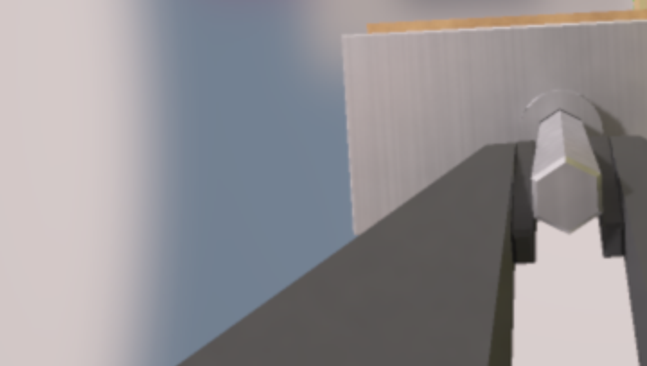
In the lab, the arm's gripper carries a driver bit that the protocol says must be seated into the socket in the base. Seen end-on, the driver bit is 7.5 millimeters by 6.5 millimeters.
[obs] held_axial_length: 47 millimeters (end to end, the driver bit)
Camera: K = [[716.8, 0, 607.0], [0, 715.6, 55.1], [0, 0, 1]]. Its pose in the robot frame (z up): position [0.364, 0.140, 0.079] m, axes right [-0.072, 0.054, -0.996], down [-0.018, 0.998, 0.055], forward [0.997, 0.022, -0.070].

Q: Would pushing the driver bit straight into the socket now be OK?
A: Yes. It's lined up and straight, so slide it straight in.
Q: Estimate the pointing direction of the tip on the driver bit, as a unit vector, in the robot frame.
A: [1.00, 0.00, 0.00]
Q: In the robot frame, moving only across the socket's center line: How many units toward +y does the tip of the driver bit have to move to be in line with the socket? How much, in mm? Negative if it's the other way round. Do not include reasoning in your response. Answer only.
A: 0.0
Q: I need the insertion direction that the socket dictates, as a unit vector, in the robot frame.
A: [1.00, 0.00, 0.00]
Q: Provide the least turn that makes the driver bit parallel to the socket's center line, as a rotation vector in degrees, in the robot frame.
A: [0, 0, 0]
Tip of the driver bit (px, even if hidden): (561, 133)
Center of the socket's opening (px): (561, 132)
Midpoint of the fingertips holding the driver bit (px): (563, 151)
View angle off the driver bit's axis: 7.2°
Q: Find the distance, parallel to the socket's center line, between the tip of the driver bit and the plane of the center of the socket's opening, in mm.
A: Unclear from nearly end-on: roughly 0 to 6 mm. A look from the side would settle it.
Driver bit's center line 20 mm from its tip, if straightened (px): (562, 152)
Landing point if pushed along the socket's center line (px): (561, 132)
